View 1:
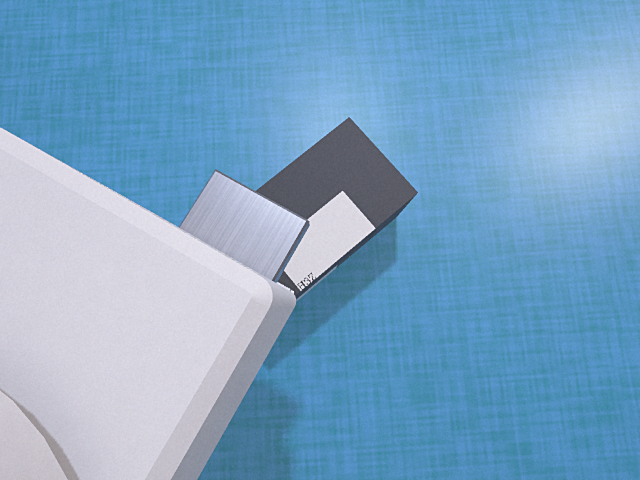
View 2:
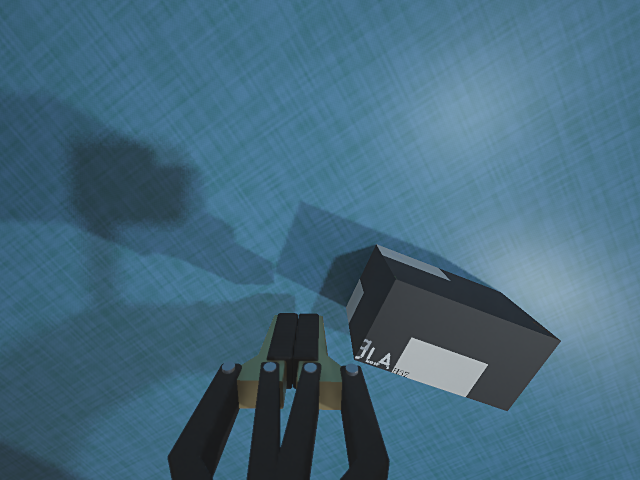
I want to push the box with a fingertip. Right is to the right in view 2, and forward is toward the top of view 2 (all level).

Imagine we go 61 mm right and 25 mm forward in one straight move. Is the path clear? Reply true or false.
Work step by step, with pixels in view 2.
Path of the gripper's tip: (298, 326) to (425, 281)
Height above the table: 31 mm to 31 mm
After 16 mm, a finger hits the box at (361, 346).
Answer: false
